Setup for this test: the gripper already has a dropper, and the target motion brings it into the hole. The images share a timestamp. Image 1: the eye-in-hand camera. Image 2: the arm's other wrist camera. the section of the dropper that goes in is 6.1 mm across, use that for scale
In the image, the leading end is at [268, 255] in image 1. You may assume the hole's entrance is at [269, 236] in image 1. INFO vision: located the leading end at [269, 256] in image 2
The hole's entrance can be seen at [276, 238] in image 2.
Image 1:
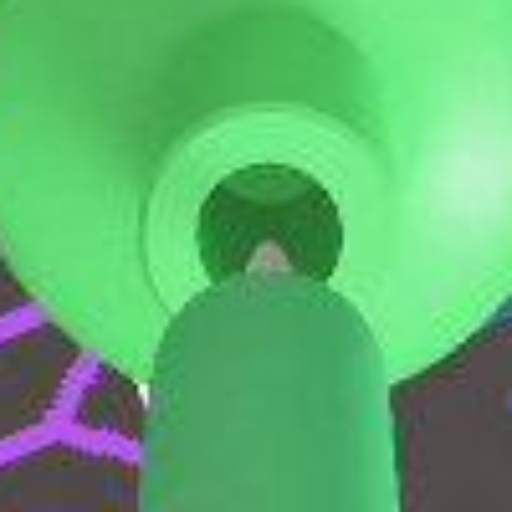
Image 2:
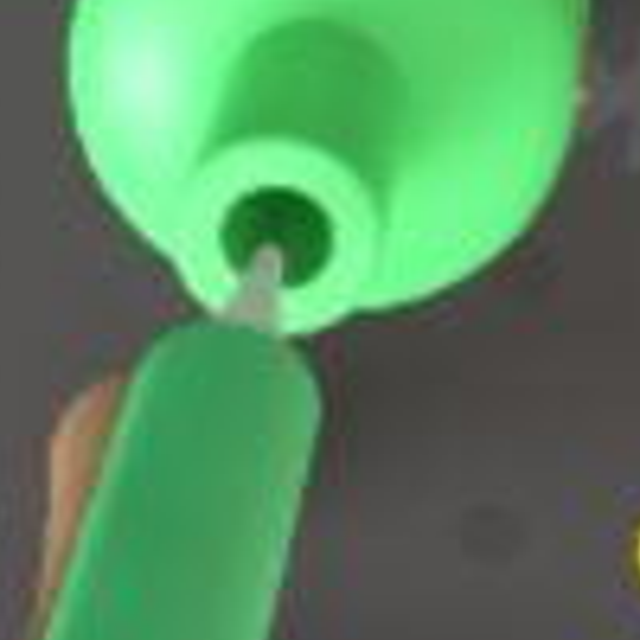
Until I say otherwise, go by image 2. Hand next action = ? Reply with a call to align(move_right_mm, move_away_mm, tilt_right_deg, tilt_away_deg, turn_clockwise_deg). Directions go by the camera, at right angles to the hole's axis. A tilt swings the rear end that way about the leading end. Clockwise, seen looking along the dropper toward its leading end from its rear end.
align(0.1, 0.0, 0, 0, 0)

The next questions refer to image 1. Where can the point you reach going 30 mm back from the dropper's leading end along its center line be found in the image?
[268, 476]

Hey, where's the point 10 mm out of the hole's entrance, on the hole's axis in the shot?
[269, 299]

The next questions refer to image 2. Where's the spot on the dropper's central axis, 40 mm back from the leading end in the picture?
[169, 598]

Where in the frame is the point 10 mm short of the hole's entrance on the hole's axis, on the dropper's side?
[255, 311]

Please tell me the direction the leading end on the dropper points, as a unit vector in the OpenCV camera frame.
[0.00, -0.37, 0.93]

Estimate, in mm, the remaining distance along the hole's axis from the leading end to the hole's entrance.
2.7 mm

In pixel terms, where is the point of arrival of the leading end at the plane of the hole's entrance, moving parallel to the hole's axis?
[274, 237]

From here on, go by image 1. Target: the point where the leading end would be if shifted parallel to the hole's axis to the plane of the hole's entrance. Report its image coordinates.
[268, 239]
